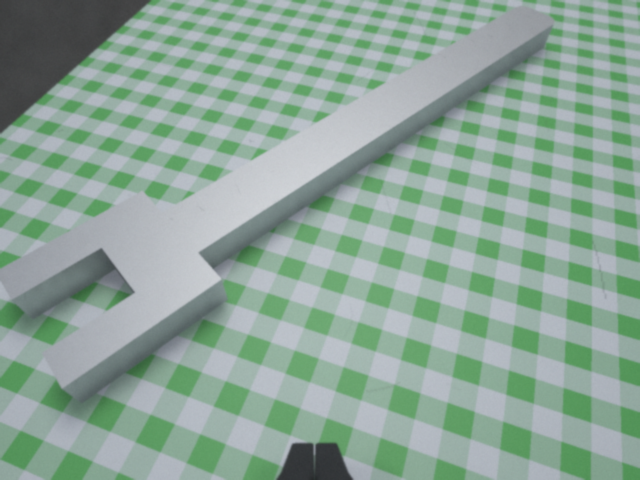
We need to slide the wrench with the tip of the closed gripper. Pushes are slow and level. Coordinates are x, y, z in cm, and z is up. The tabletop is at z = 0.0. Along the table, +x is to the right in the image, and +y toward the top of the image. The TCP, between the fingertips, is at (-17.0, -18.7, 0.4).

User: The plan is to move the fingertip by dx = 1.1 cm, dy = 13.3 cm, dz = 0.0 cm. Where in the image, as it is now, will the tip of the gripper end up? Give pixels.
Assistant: (340, 139)

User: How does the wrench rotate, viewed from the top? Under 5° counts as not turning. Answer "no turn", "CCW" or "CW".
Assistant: no turn

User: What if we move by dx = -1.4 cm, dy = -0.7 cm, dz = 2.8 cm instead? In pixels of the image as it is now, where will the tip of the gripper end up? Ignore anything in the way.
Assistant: (251, 465)
